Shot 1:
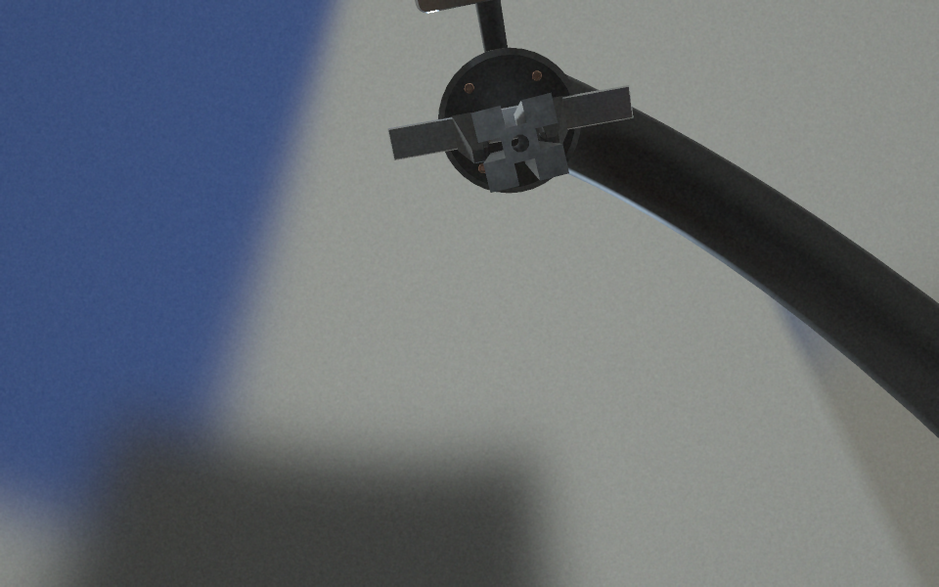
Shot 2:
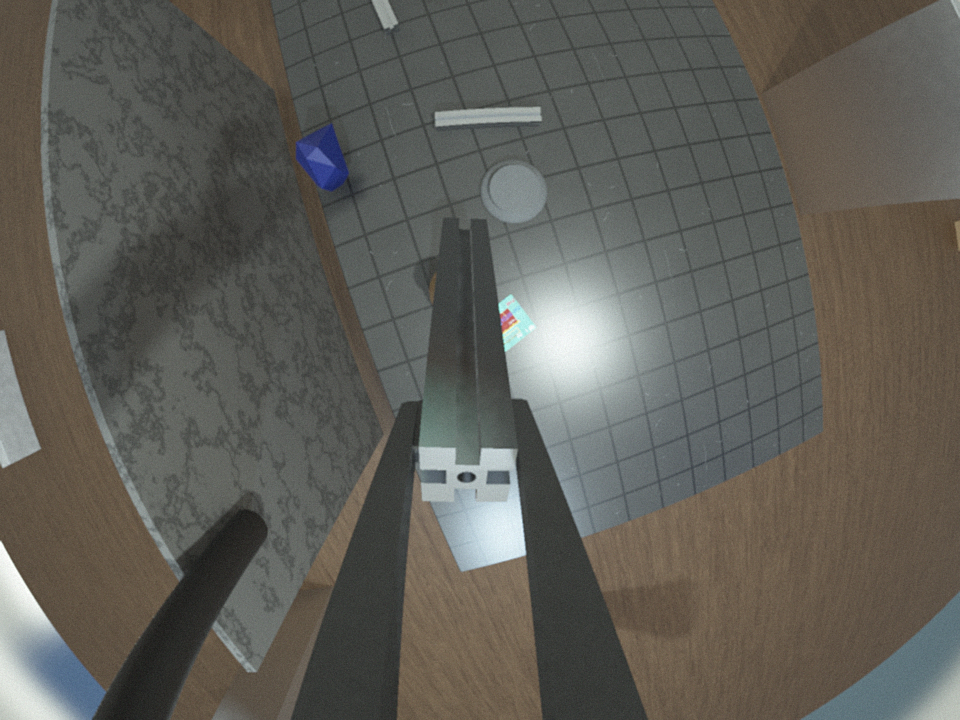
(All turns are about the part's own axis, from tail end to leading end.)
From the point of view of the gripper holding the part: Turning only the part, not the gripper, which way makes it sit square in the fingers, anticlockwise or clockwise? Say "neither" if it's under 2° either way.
anticlockwise
